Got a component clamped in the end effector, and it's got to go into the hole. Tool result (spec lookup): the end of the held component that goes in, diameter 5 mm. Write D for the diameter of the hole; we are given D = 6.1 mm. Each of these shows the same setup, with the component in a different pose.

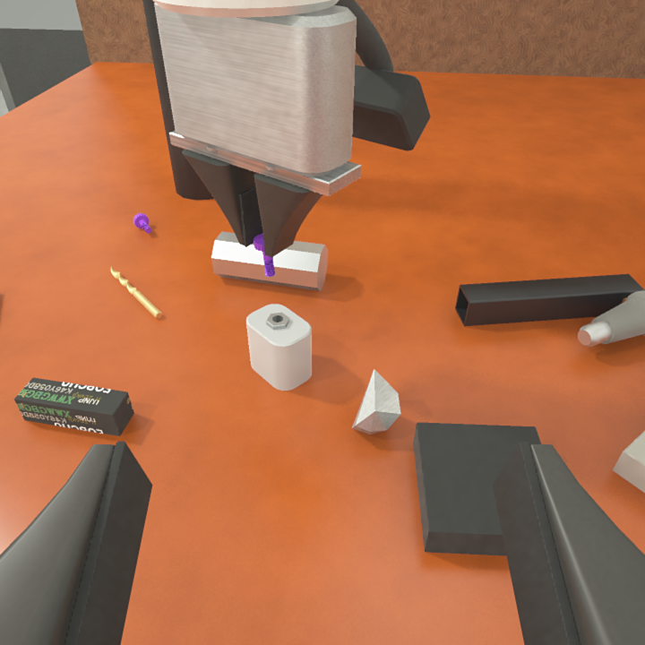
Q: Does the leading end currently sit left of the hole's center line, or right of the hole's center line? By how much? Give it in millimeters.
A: left, 2.3 mm
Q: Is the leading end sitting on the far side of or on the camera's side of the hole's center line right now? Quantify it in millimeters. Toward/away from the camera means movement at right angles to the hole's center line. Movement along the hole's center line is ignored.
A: far side, 0.8 mm
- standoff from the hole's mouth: 28.3 mm

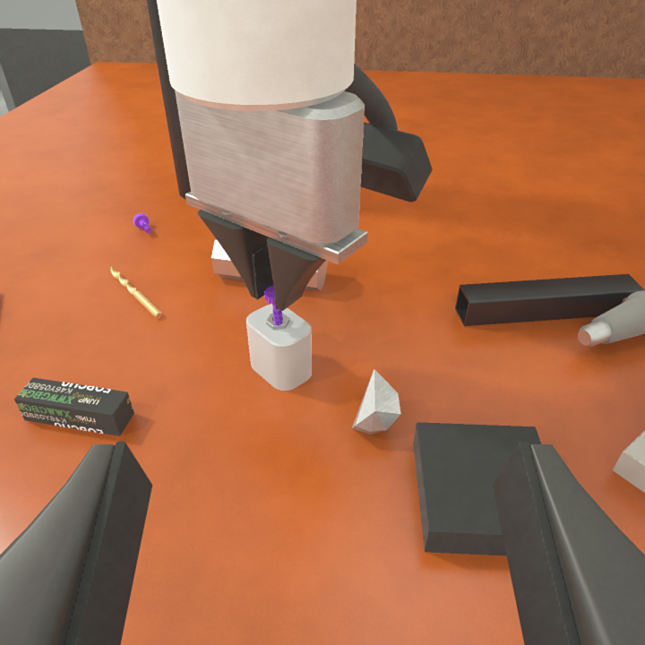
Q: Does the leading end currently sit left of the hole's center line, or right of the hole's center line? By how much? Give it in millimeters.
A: right, 0.1 mm
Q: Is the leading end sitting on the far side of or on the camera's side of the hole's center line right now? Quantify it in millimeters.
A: camera's side, 3.8 mm
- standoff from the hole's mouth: 0.2 mm

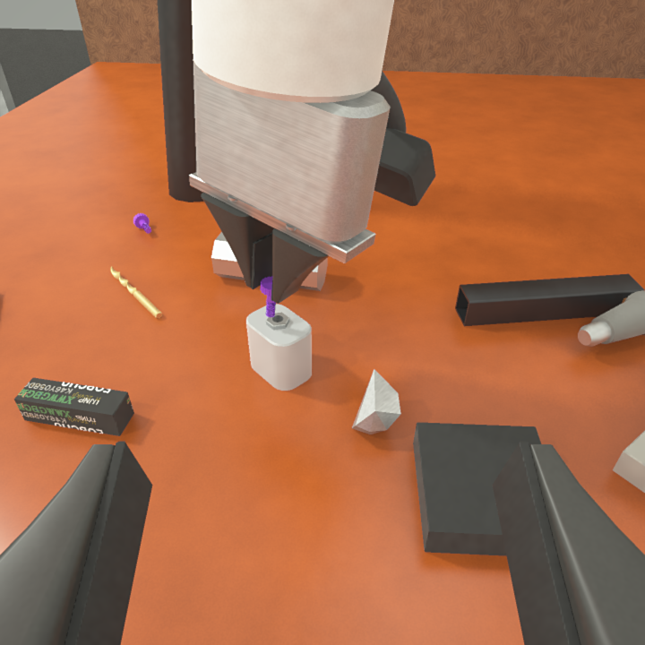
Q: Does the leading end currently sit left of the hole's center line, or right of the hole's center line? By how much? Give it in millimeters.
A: left, 3.8 mm
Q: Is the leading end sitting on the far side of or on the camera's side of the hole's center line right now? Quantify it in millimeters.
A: camera's side, 3.5 mm
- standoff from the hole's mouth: 5.8 mm

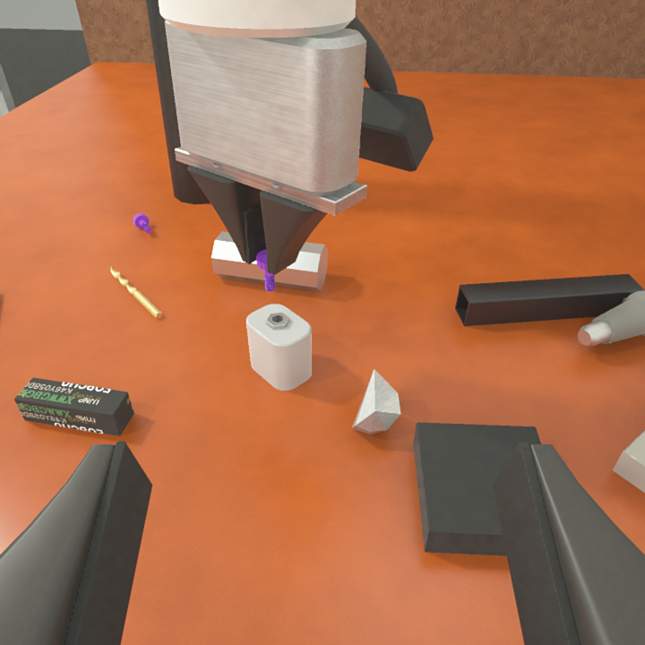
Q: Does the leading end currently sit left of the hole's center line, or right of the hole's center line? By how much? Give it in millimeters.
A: left, 2.9 mm
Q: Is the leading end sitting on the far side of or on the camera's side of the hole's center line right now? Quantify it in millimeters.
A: camera's side, 2.8 mm
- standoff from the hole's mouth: 22.1 mm

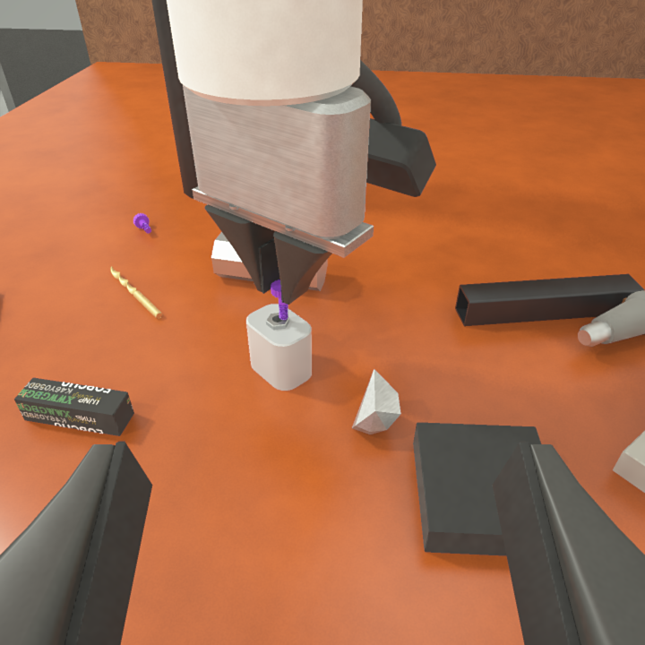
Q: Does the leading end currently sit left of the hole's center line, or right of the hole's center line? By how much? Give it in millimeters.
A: right, 3.3 mm
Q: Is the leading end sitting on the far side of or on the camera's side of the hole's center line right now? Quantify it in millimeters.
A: 0.0 mm
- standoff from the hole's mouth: 0.8 mm
